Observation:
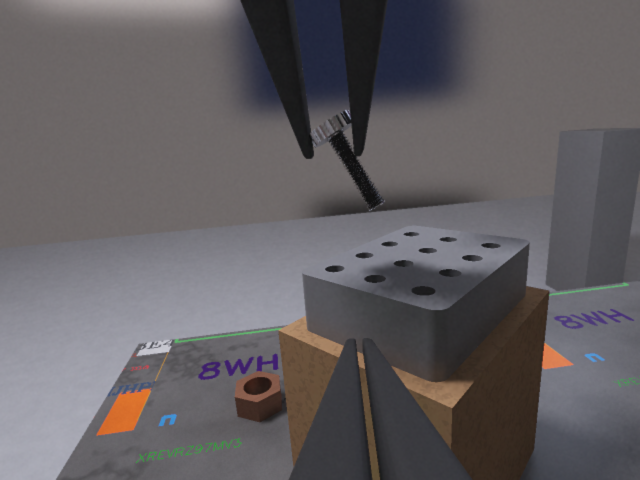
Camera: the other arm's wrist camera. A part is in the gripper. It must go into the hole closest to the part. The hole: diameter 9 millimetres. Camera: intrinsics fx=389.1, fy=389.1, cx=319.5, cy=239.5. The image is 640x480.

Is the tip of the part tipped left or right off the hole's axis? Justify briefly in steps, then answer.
Tip at (377, 205)
30 mm back along its center line: (339, 143)
If it were straight, that would be at (374, 131)
The difference has a component of 35.7 px left
At about 2.5 px/mm, that's 35.7 / 2.5 = 14.3 mm
Its tail end leans asin(14.3 / 30) = 28° that way, so its tip points right
Answer: Right
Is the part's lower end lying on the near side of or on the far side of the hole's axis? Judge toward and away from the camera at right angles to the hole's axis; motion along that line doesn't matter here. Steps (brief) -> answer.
Tip at (377, 205), hole at (374, 278)
Gap along the axis ≈ 29.5 mm
Pushed straight in, it lands at (379, 272)
Its miss has a component of 6.4 px to the far side
Scale that way ≈ 0.85 px/mm
Offset = 6.4 / 0.85 = 7.5 mm
Answer: Far side
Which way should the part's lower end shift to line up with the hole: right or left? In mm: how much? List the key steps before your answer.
Tip at (377, 205), hole at (374, 278)
Gap along the axis ≈ 29.5 mm
Pushed straight in, it lands at (379, 272)
Its miss has a component of 4.4 px right
Scale that way ≈ 2.36 px/mm
Offset = 4.4 / 2.36 = 1.9 mm
Answer: Left, 1.9 mm
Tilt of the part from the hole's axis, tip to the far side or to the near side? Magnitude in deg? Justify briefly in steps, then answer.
If it were straight, the part would be seen about 79° from end-on
It's seen about 84° from end-on
Its tail end leans 84 - 79 = 5° to the far side, so its tip points to the near side
Answer: Near side, 5°
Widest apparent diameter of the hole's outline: 22 px
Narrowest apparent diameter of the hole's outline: 8 px
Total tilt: 29°
